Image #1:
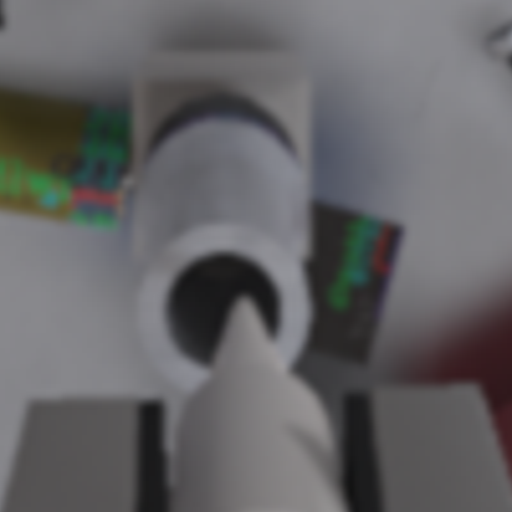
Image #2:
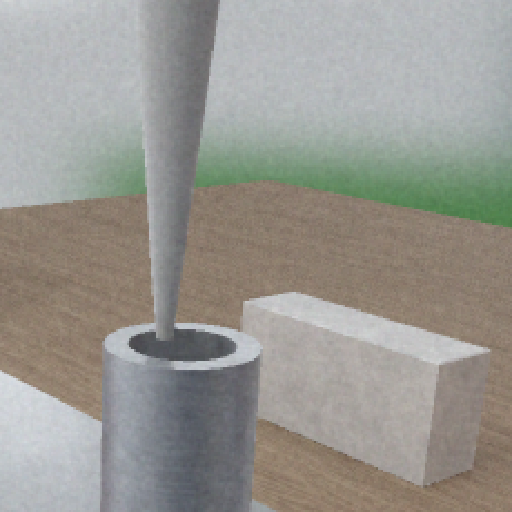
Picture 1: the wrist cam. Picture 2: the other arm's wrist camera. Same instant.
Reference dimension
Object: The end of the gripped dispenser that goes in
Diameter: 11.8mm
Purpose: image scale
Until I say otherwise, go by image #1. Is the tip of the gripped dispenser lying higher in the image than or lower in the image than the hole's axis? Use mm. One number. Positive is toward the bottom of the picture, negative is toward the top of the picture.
-1

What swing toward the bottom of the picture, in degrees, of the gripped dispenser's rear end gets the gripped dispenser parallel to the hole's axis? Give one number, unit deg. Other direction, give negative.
0
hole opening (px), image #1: [223, 311]
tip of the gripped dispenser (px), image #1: [243, 307]
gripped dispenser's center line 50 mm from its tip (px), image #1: [251, 439]
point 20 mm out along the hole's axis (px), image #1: [224, 355]
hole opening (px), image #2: [182, 344]
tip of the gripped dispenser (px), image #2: [164, 337]
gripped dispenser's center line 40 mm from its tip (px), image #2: [176, 27]
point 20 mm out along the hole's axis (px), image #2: [189, 198]
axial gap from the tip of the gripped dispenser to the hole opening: 1 mm
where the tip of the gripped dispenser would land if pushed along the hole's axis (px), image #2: [163, 344]
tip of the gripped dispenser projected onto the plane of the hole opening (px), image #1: [243, 305]

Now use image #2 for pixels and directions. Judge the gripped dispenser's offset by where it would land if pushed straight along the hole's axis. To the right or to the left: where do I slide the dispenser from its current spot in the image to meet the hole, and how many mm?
To the right, 3 mm

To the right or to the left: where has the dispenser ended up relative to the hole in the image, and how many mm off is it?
To the left, 3 mm
